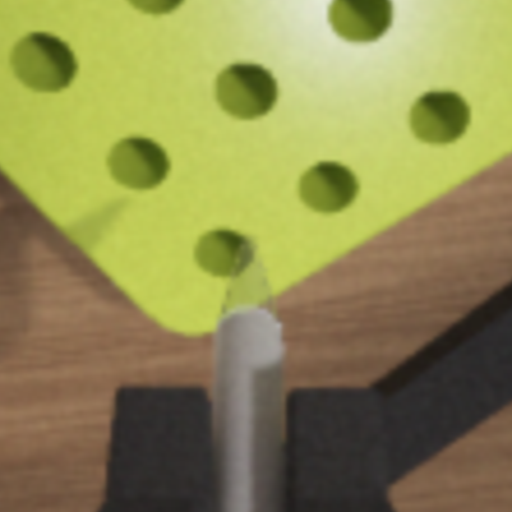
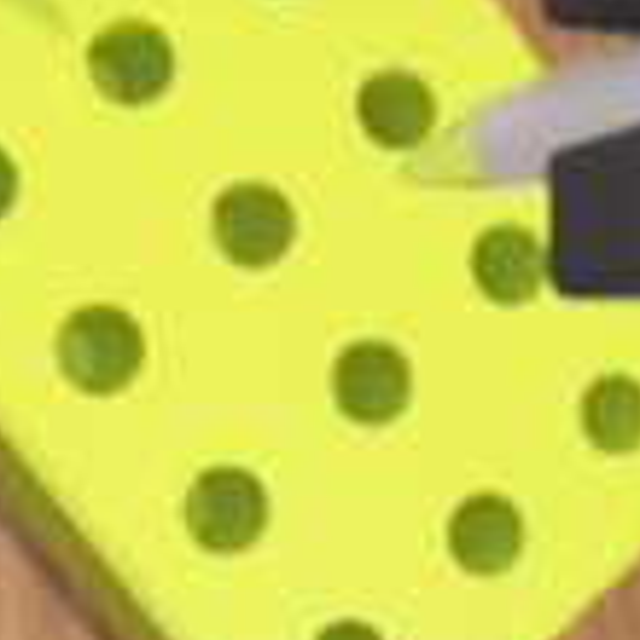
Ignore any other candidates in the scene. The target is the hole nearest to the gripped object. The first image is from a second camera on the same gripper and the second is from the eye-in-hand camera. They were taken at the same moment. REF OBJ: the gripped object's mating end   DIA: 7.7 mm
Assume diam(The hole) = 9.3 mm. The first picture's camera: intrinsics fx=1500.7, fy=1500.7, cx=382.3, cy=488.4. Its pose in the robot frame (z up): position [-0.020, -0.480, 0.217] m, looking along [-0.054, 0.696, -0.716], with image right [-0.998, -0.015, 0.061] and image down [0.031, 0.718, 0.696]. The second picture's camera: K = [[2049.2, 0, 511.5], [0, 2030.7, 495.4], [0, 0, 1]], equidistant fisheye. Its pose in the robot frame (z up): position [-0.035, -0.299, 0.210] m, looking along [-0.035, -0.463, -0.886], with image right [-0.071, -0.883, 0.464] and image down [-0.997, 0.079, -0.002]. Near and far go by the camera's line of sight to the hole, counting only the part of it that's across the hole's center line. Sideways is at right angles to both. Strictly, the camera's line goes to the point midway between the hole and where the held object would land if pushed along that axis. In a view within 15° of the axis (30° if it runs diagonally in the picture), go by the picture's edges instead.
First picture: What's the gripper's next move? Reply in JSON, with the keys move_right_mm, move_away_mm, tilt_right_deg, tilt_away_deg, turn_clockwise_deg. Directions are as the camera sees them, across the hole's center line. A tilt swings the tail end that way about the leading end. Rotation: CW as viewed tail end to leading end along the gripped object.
{"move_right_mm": -0.5, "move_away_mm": -0.3, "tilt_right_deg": 0, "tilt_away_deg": 0, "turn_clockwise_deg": 0}
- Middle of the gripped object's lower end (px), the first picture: (249, 238)
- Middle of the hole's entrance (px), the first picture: (246, 91)
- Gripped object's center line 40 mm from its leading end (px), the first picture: (248, 453)
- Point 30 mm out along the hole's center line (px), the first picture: (245, 208)
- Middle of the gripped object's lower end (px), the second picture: (403, 176)
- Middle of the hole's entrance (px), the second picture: (253, 224)
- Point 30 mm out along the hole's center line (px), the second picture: (376, 180)
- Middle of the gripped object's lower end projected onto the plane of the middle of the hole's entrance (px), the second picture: (249, 229)
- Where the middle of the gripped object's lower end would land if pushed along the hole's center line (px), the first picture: (249, 93)
